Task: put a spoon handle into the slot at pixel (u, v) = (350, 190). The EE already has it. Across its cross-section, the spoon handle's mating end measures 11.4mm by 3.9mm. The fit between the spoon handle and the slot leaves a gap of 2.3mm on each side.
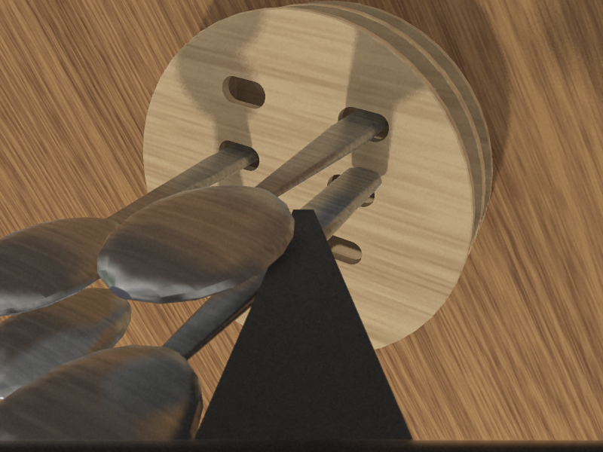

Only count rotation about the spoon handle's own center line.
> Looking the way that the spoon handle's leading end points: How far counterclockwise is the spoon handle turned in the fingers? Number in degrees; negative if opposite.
-7.9
